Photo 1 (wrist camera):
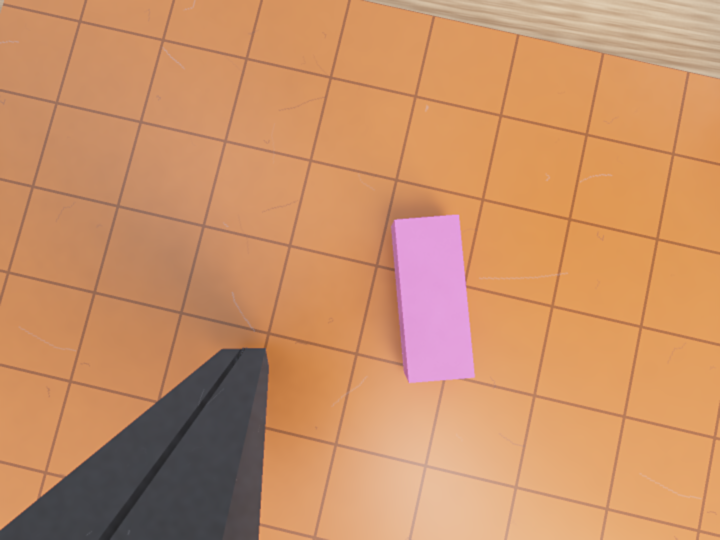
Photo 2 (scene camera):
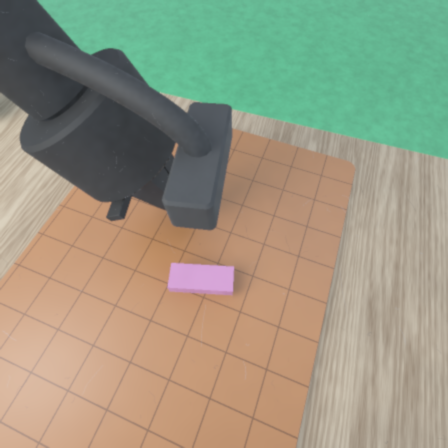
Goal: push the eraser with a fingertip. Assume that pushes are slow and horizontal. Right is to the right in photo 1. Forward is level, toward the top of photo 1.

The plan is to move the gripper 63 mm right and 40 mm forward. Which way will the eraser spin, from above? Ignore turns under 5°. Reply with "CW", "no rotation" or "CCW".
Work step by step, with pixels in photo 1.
The push goes from (246, 355) to (425, 243).
In photo 1, it goes mostly right.
The center of mass is at (430, 296).
The push's line passes above the center of mass.
Pushing right, above the center of mass, turns it clockwise.
Answer: CW
